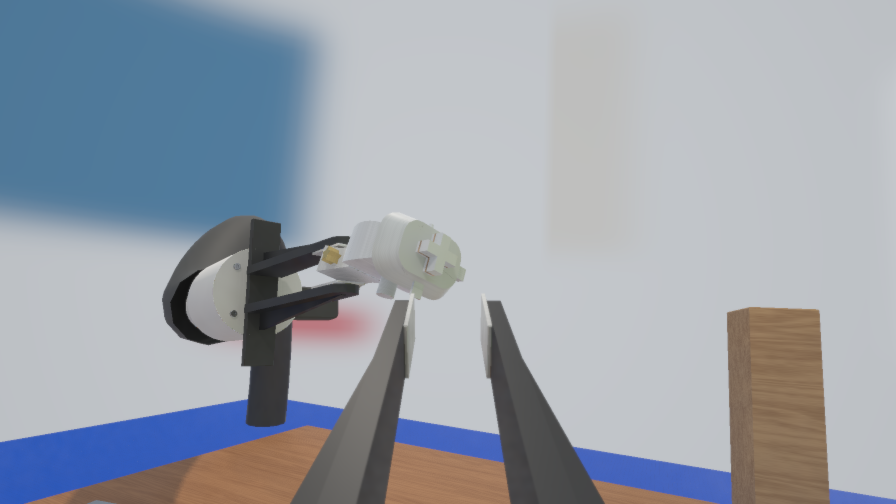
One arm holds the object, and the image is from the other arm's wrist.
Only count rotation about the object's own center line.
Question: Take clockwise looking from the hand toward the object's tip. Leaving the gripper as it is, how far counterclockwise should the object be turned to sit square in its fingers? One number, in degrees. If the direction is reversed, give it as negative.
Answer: -16.2
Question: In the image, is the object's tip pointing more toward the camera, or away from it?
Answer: Toward
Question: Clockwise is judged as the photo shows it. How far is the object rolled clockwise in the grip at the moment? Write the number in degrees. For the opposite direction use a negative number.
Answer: +16.2
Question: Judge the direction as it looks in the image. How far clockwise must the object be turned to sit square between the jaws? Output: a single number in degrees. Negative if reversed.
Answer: -16.2
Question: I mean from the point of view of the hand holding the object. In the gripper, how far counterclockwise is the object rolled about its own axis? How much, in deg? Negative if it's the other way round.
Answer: +16.2
